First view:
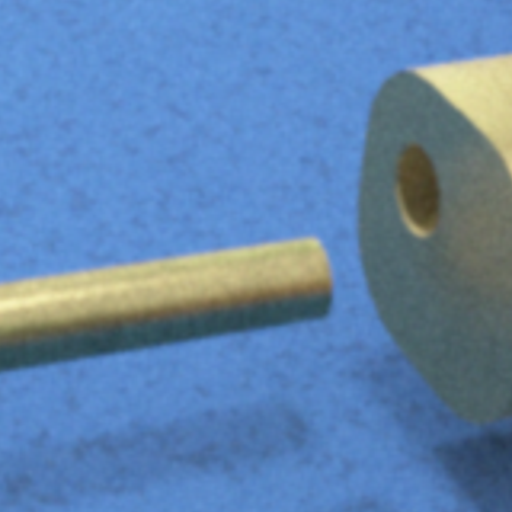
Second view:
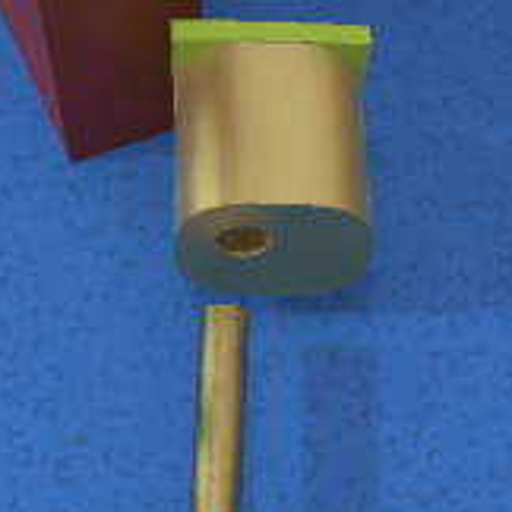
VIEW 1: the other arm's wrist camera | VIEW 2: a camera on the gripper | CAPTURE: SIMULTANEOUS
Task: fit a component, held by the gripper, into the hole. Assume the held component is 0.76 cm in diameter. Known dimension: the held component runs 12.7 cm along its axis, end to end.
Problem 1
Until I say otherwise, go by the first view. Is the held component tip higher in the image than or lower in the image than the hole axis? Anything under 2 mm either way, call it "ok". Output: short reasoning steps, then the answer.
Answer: Leading end at (315, 278), hole at (416, 189)
Gap along the axis ≈ 7.8 mm
Pushed straight in, it lands at (391, 263)
Its miss has a component of 68.1 px down in the image
Scale that way ≈ 11.04 px/mm
Offset = 68.1 / 11.04 = 6.2 mm
Answer: Lower
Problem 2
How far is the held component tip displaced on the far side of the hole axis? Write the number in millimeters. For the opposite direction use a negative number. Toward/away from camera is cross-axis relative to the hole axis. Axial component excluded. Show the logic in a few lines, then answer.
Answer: The first view: leading end at (315, 278), hole at (416, 189)
The second view: leading end at (224, 315), hole at (243, 241)
Let g be the gap along the axis, d the offset away from the first view's camera, and s the offset downward in the first view
s ≈ 6.2 mm
In the first view it looks 10.4 mm out along the axis: 0.89 g + 0.46 d - 0.01 s = 10.4
In the second view it looks -3.0 mm across the axis (right is positive): -0.83 d + 0.56 s = -3.0
Solving: g = 7.7 mm, d = 7.8 mm
Answer: 7.8
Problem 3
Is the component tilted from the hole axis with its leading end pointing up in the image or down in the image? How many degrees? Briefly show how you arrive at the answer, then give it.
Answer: Leading end at (315, 278)
20 mm back along its center line: (104, 311)
If it were straight, that would be at (107, 318)
The difference has a component of 7.3 px up in the image
At about 11.59 px/mm, that's 7.3 / 11.59 = 0.6 mm
Its rear end leans asin(0.6 / 20) = 2° that way, so its leading end points down in the image
Answer: 2° down
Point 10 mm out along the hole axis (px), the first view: (315, 207)
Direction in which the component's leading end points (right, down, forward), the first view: [0.92, -0.13, 0.38]
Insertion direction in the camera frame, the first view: [0.90, -0.16, 0.41]
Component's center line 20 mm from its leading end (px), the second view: (219, 434)
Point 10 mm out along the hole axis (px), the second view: (243, 299)
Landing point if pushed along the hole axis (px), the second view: (224, 272)
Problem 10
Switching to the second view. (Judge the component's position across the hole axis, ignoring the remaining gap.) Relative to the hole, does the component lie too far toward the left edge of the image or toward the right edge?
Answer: It lies too far toward the left edge.
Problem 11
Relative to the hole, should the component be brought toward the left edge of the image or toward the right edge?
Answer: It should be brought toward the right edge.
